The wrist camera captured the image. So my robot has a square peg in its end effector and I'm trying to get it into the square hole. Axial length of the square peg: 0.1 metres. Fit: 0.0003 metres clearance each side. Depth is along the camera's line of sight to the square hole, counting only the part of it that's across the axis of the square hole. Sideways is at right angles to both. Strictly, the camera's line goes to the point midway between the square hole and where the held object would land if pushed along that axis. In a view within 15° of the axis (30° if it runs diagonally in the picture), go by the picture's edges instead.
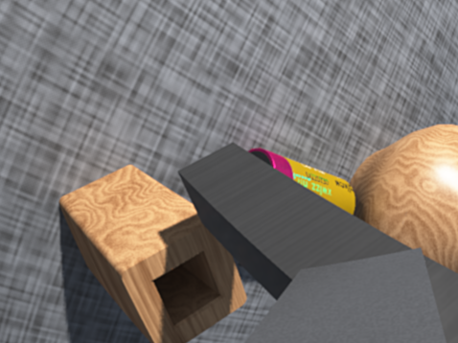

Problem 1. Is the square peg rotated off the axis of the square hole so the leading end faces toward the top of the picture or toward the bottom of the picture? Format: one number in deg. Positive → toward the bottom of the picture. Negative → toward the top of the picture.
-8
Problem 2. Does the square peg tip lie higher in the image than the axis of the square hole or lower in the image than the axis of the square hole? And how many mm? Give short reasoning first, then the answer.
Leading end at (216, 183), square hole at (189, 289)
Gap along the axis ≈ 4.0 mm
Pushed straight in, it lands at (208, 178)
Its miss has a component of 102.4 px toward the top of the picture
Scale that way ≈ 3.81 px/mm
Offset = 102.4 / 3.81 = 26.9 mm
Final answer: Higher, 26.9 mm
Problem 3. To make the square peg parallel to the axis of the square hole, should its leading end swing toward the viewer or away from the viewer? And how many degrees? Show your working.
If it were straight, the square peg would be seen about 37° from end-on
It's seen about 30° from end-on
Its rear end leans 37 - 30 = 7° toward the viewer, so its leading end points away from the viewer
Final answer: Toward, 7°
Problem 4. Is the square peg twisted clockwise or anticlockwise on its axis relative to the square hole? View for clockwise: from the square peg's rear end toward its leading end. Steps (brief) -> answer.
Across its leading end, its midline runs from (189, 197) to (243, 168)
Matched to the square hole, that would run from (188, 195) to (244, 171)
So it's rolled about 6° anticlockwise
Final answer: Anticlockwise
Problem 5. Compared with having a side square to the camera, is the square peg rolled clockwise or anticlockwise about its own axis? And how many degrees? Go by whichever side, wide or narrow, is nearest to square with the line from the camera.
Clockwise, 23°
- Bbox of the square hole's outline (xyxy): [153, 251, 222, 326]
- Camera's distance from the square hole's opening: 13.8 cm
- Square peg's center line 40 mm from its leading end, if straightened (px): (332, 238)
